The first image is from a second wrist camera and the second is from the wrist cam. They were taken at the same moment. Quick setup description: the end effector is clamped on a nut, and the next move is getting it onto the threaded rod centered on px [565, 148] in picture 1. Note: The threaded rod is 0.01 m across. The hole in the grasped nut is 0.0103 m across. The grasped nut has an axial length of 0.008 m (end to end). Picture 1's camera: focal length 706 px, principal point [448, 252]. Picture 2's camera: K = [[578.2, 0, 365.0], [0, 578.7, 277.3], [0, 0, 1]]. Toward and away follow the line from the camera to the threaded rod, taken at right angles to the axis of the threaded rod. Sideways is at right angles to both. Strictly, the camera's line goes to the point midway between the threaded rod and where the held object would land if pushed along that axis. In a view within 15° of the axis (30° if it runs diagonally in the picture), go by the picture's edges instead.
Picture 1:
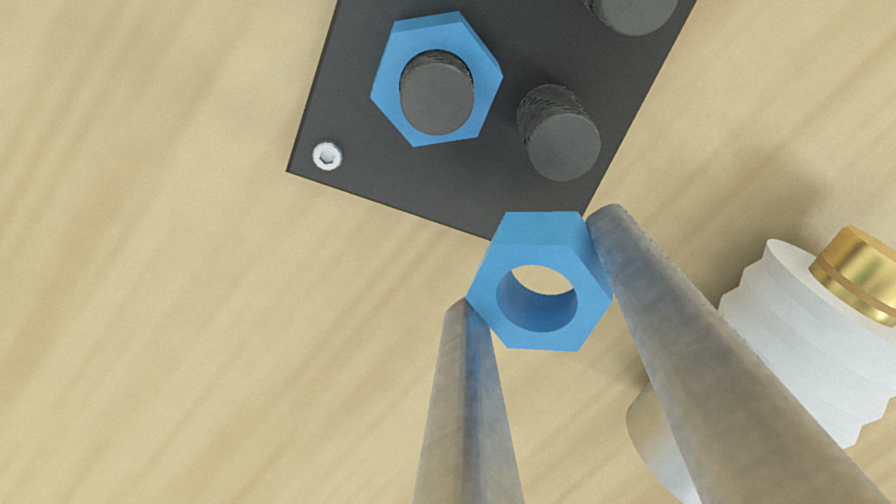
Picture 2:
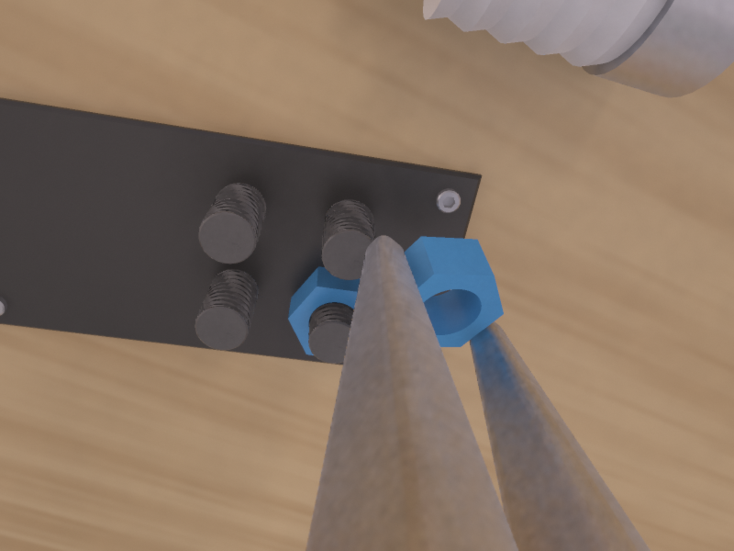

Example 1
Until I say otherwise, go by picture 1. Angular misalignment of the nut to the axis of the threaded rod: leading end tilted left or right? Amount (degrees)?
right, 17°
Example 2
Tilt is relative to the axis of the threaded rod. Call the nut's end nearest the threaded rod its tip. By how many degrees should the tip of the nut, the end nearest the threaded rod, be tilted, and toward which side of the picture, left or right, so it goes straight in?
17° to the left
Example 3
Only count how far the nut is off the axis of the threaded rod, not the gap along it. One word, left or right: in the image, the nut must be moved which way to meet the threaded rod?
right
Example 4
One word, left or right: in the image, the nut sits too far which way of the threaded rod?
left
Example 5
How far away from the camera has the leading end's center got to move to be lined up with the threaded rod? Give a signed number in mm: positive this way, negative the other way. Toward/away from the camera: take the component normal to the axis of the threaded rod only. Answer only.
-11.4
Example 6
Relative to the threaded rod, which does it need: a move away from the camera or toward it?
toward
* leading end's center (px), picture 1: [546, 263]
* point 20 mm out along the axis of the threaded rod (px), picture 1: [597, 212]
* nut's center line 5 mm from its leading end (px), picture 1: [540, 284]
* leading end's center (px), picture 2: [434, 274]
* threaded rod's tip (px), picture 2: [349, 256]
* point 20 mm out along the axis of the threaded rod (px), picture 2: [350, 319]
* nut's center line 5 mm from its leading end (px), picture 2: [442, 296]
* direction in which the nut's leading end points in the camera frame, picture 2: [-0.16, -0.69, 0.70]
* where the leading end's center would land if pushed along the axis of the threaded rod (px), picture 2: [429, 254]
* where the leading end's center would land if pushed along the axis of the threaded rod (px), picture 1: [539, 238]
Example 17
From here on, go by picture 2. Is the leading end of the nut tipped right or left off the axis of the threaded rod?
left
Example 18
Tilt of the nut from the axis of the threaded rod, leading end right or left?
left
